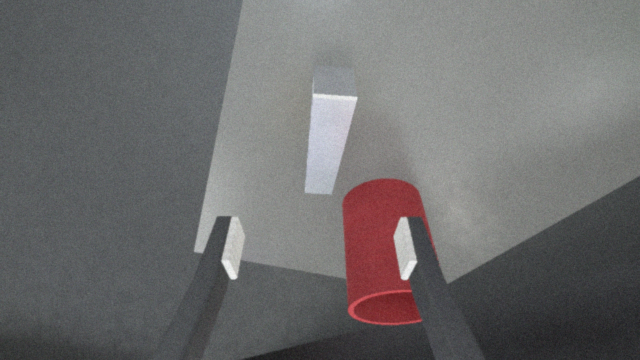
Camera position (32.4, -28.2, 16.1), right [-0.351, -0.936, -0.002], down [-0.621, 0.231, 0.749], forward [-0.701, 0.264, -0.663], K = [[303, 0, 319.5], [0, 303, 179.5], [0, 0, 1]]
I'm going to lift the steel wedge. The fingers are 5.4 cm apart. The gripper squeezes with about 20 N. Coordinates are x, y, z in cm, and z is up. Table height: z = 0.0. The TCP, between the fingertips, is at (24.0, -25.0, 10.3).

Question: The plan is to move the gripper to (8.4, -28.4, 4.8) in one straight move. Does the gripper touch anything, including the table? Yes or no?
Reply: Yes

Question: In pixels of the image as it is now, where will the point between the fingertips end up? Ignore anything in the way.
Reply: (427, 260)

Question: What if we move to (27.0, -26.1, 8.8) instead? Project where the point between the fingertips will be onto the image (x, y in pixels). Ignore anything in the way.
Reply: (318, 126)
